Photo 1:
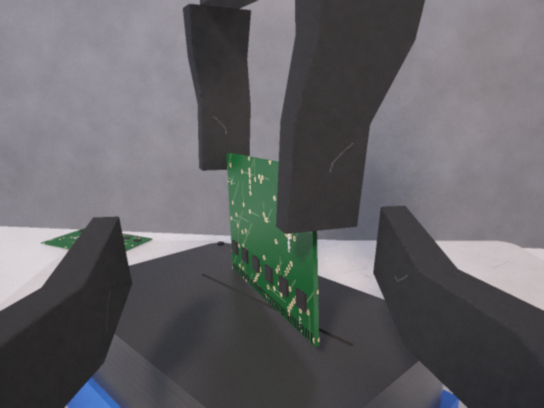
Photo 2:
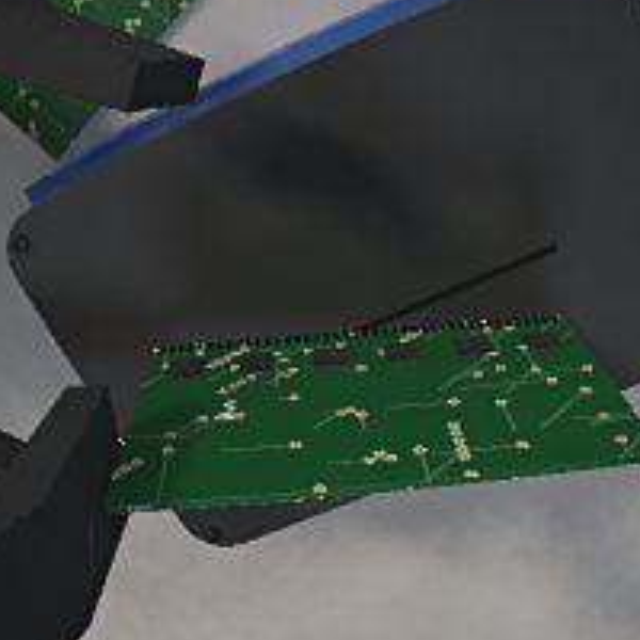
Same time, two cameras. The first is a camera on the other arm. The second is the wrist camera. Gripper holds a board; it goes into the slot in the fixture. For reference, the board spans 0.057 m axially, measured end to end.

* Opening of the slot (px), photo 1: (265,304)
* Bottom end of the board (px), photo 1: (266,299)
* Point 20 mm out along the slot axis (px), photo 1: (265,258)
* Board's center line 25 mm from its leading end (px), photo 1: (264,239)
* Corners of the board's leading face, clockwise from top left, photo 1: (233,270), (236,269), (316,343), (311,344)
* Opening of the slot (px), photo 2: (368,327)
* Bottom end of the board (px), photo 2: (359,333)
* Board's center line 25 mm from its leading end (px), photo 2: (372,388)
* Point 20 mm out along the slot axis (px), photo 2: (371,371)
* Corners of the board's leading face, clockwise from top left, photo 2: (163,345), (549,315), (549,322), (164,352)
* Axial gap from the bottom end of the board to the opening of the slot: 3.1 mm
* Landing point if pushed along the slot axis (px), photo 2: (359,327)
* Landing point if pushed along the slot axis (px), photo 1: (266,306)
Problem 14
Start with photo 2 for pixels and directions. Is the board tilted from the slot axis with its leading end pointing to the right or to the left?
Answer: Left
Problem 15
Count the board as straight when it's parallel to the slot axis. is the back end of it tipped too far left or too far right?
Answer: right
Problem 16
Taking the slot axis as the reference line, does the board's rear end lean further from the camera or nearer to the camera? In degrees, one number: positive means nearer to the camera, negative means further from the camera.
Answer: 1
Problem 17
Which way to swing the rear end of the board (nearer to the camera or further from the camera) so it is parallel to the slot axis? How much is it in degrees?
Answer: 1° further
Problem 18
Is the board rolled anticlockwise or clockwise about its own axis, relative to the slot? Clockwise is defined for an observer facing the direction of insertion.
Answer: Clockwise
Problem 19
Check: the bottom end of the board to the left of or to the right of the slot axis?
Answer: Left
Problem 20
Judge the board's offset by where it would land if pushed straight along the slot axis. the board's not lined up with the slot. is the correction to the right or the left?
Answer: to the right
